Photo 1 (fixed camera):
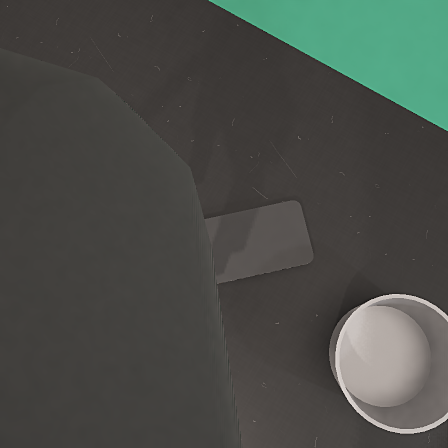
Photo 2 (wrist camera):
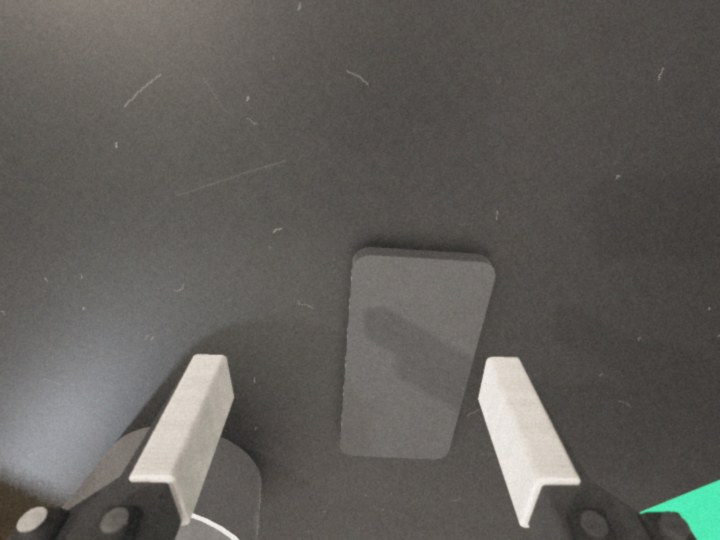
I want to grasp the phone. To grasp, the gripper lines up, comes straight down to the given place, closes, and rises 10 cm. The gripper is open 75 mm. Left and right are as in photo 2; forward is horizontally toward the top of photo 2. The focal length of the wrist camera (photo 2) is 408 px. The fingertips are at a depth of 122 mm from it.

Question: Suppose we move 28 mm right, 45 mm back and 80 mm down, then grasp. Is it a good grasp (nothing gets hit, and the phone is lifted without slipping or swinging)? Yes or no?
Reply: Yes

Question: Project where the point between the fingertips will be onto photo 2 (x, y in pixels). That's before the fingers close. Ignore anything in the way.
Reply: (411, 332)

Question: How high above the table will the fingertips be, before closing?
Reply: 4 mm
